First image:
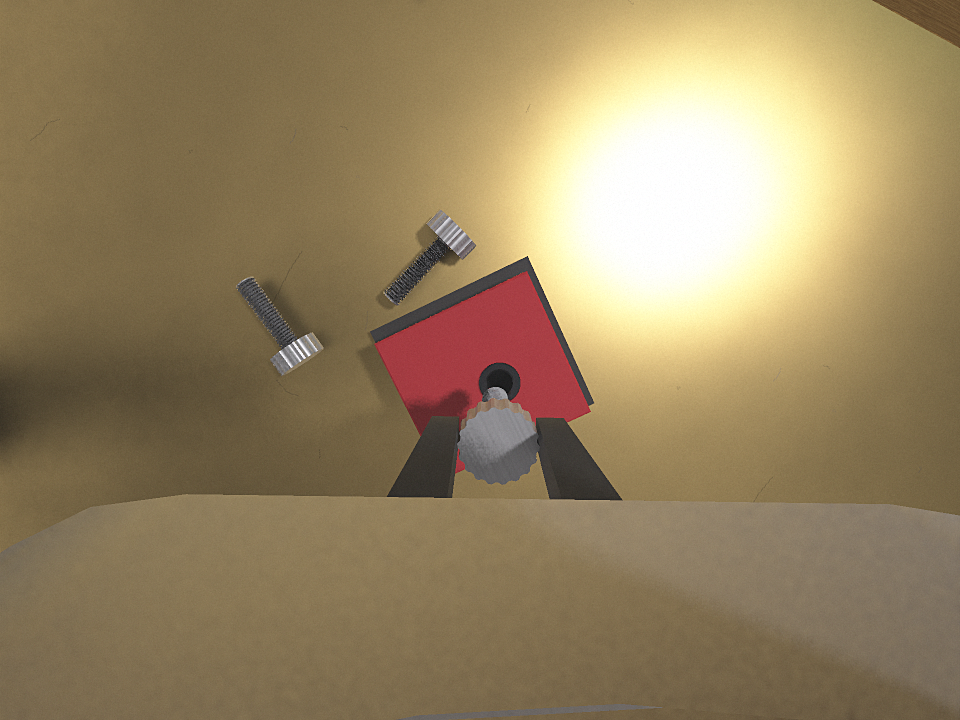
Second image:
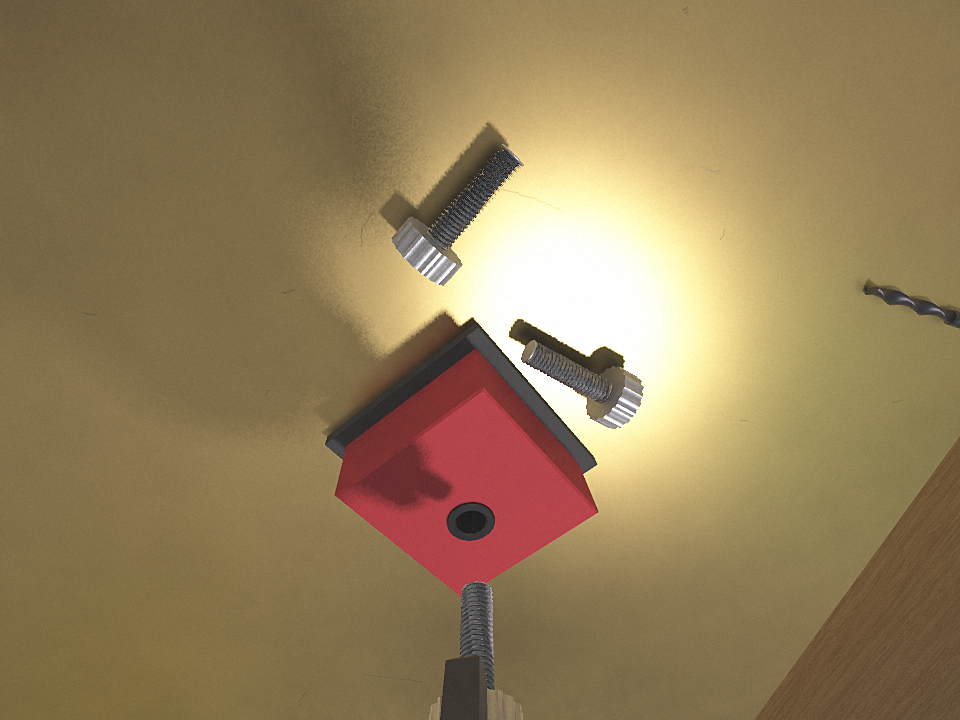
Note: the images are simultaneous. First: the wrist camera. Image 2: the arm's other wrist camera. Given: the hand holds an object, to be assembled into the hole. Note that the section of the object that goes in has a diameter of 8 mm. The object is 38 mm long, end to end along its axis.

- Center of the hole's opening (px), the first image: (499, 383)
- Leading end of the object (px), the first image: (495, 399)
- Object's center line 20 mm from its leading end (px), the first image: (496, 421)
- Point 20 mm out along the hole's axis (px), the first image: (502, 395)
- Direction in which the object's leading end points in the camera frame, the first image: [0.01, -0.22, 0.98]
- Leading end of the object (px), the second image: (476, 591)
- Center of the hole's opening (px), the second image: (471, 523)
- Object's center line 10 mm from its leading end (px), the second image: (476, 626)
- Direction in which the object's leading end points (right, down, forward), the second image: [0.00, -0.45, 0.89]
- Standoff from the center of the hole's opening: 27 mm
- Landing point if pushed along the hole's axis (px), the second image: (469, 517)
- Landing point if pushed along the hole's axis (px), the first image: (493, 383)
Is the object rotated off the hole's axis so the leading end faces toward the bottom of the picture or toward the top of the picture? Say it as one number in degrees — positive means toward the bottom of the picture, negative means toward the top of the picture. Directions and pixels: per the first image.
-5.0
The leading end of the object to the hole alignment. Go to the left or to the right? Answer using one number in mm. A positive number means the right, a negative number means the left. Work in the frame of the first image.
2
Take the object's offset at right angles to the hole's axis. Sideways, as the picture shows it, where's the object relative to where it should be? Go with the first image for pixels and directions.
Too far left
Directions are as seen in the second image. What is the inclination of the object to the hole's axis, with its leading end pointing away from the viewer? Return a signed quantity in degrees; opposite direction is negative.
-0.5
